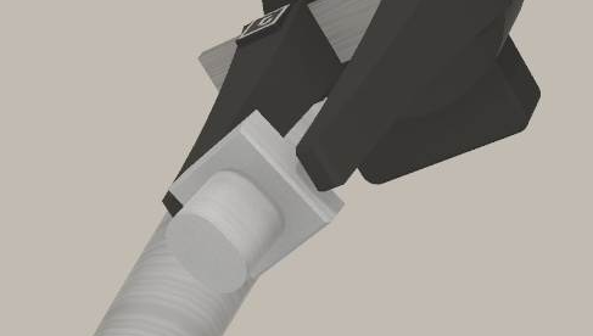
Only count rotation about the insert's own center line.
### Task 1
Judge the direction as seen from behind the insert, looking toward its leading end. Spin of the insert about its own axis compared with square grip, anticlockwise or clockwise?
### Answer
clockwise
